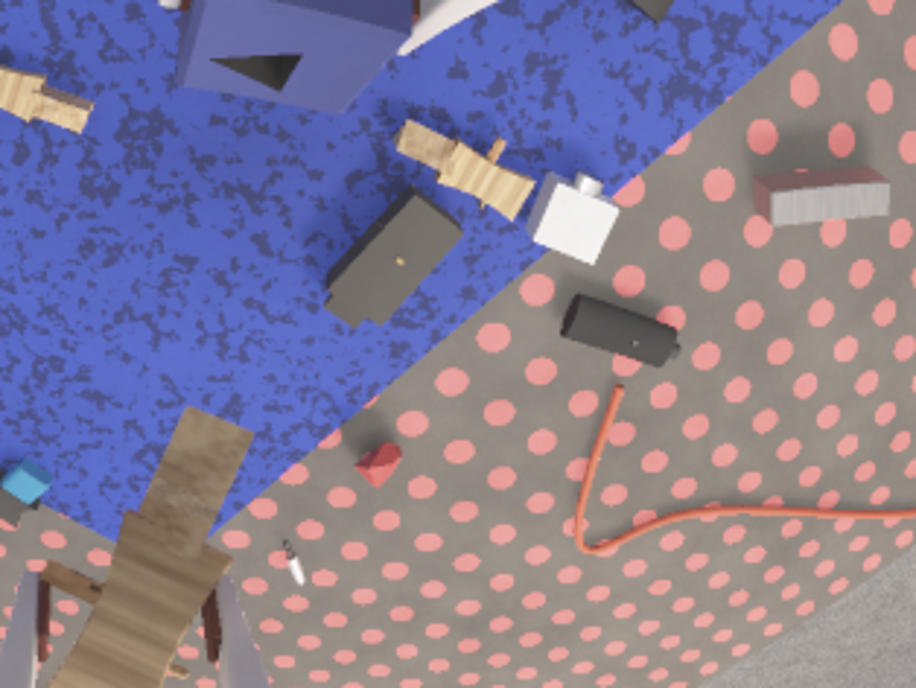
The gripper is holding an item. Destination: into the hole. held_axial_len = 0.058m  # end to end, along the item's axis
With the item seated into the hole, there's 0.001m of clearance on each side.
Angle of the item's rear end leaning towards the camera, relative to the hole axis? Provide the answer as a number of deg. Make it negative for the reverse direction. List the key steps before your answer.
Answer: If it were straight, the item would be seen about 90° from end-on
It's seen about 86° from end-on
Its rear end leans 90 - 86 = 4° nearer to the camera, so its tip points further from the camera
So: 4
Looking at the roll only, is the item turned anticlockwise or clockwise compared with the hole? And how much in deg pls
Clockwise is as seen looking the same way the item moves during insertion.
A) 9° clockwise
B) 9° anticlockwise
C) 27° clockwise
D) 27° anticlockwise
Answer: B
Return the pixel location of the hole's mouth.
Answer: (263, 68)
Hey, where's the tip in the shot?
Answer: (230, 424)
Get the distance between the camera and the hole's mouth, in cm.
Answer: 14.8 cm
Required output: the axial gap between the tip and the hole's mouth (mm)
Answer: 68.9 mm
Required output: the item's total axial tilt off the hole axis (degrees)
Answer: 18°
